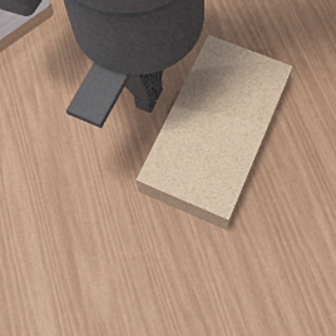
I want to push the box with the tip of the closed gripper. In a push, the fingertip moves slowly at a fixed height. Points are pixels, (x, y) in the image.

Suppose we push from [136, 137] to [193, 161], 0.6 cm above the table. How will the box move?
It slides, and turns counterclockwise by about 20° (seen from above).
